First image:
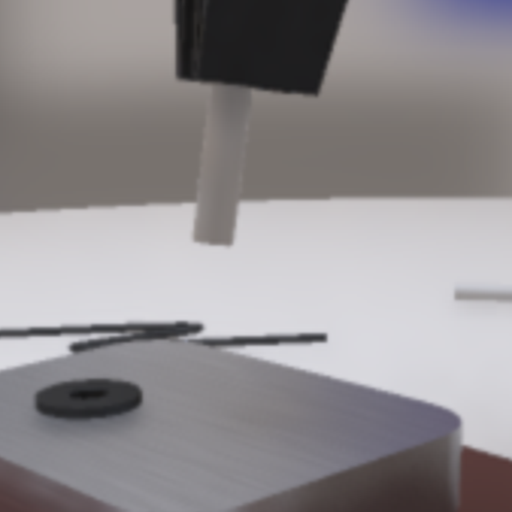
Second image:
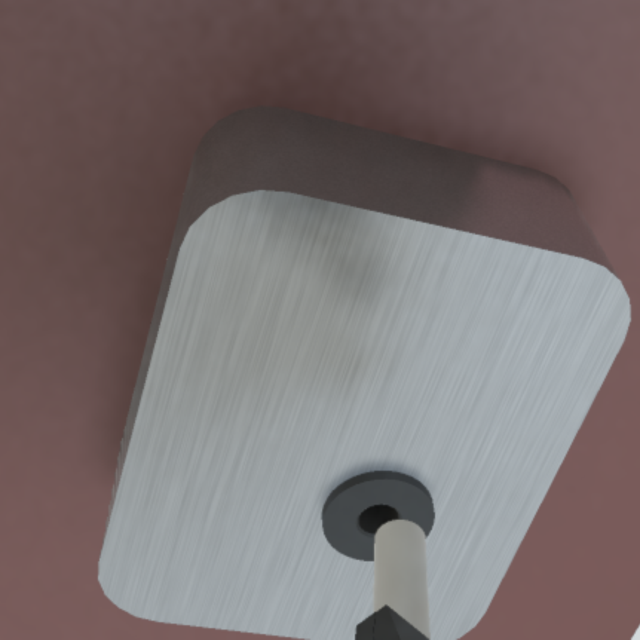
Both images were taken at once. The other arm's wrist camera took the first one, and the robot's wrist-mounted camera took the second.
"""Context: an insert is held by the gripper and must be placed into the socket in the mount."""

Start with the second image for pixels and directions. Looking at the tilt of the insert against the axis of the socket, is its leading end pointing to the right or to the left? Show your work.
Leading end at (400, 540)
10 mm back along its center line: (401, 602)
If it were straight, that would be at (410, 608)
The difference has a component of 8.4 px to the left
At about 8.81 px/mm, that's 8.4 / 8.81 = 1.0 mm
Its back end leans asin(1.0 / 10) = 6° that way, so its leading end points to the right
Answer: right
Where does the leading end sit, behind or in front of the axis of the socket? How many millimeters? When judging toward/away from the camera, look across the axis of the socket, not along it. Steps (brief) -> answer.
The second image: leading end at (400, 540), socket at (379, 521)
The first image: leading end at (212, 242), socket at (88, 393)
Let g be the gap along the axis, d the offset away from the second image's camera, and s the offset to the right in the second image
s ≈ 2.5 mm
In the second image it looks 2.5 mm out along the axis: 0.73 g + 0.68 d - 0.01 s = 2.5
In the first image it looks 19.9 mm across the axis (right is positive): -0.85 d - 0.53 s = 19.9
Solving: g = 26.7 mm, d = -25.0 mm
Answer: 25.0 mm in front
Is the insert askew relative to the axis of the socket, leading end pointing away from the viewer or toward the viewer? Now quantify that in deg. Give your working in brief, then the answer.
If it were straight, the insert would be seen about 48° from end-on
It's seen about 42° from end-on
Its back end leans 48 - 42 = 6° toward the viewer, so its leading end points away from the viewer
Answer: 6° away
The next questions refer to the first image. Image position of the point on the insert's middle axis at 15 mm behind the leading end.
(224, 144)
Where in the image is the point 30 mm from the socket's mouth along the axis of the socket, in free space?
(78, 215)
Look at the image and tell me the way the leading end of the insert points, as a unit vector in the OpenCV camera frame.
[-0.11, 0.93, 0.35]
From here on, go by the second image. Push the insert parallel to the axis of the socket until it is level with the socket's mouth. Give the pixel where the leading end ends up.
(378, 397)
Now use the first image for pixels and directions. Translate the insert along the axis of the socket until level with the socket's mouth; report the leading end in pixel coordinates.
(217, 412)
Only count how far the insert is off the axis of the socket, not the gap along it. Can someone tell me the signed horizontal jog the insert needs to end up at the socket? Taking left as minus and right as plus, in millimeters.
-20.7 mm
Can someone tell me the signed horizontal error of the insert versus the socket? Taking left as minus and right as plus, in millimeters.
+20.7 mm
